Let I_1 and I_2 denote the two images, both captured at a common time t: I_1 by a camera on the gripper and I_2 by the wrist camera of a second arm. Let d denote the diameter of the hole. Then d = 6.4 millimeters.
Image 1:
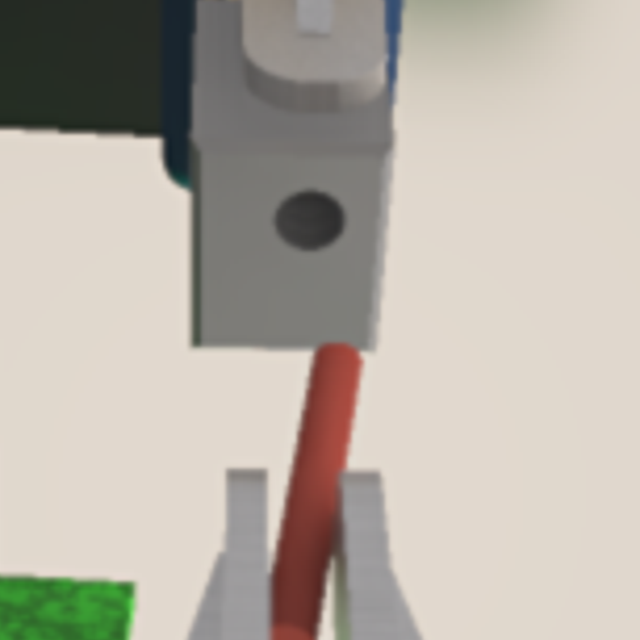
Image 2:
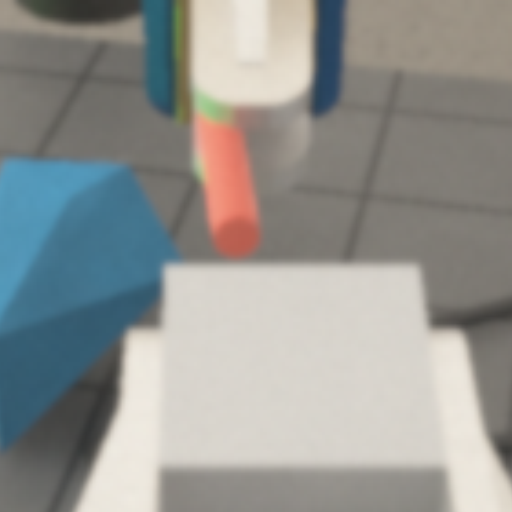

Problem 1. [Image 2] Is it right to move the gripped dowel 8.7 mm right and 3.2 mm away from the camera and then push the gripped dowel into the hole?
No. Swing the gripped dowel's back end 4.3° right and 8.3° toward the camera, pivoting on its tip. Then make that move, and guide it straight in.
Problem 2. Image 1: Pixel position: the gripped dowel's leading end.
[337, 361]
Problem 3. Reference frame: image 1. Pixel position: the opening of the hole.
[310, 221]
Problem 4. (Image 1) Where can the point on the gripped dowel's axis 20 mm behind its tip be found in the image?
[309, 521]
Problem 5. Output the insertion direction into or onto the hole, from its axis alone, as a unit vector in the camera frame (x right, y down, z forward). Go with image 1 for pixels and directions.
[-0.01, -0.67, 0.74]
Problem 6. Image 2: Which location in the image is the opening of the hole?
[330, 317]
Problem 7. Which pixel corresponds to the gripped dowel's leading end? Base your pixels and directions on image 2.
[236, 237]
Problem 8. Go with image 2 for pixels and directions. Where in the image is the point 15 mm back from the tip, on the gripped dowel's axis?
[226, 168]
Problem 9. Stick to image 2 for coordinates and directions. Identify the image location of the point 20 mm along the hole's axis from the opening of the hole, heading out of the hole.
[320, 193]
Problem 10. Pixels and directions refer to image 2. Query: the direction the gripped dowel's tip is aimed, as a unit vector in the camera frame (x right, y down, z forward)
[0.07, 0.53, -0.84]
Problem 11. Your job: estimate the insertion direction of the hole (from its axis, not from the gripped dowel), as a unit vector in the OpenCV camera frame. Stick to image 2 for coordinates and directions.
[0.00, 0.65, -0.76]
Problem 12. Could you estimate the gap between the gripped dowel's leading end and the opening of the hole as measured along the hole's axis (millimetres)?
9.1 mm
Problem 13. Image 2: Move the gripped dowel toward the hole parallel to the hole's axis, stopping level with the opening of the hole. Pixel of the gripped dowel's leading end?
[237, 296]
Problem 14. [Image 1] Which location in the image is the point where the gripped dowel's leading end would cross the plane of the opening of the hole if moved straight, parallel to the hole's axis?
[334, 301]
